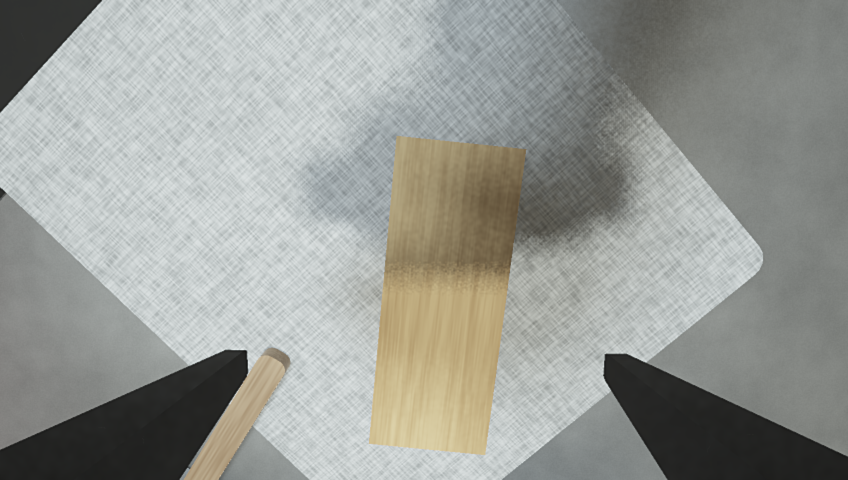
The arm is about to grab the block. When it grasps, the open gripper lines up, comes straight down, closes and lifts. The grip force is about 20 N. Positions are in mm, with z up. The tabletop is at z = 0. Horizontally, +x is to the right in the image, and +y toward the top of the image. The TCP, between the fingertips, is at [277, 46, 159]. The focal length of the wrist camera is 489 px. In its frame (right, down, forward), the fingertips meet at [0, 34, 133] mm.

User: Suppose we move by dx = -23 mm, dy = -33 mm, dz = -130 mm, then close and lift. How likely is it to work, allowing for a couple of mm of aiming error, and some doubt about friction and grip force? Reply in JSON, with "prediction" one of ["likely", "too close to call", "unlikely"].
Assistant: {"prediction": "unlikely"}

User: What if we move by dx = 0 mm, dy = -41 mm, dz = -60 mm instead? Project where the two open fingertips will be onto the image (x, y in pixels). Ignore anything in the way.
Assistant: [307, 394] and [545, 396]

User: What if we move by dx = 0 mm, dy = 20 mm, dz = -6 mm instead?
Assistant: [251, 284] and [600, 287]

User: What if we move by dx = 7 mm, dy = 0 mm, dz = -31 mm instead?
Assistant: [302, 323] and [591, 326]

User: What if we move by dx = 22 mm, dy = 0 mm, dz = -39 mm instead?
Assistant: [350, 316] and [627, 318]
